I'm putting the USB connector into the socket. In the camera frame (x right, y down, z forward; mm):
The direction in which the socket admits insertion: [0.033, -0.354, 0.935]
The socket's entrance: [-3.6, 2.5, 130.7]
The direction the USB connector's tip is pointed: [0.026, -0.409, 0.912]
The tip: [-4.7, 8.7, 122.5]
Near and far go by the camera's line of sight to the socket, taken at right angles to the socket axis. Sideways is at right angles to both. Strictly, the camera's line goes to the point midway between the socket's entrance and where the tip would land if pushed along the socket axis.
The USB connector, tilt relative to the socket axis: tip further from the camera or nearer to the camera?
Nearer

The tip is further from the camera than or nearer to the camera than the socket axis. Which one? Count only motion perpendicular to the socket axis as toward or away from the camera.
Further

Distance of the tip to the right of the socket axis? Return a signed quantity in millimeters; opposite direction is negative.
-0.4

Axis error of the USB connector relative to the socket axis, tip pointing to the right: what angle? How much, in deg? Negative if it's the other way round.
-1
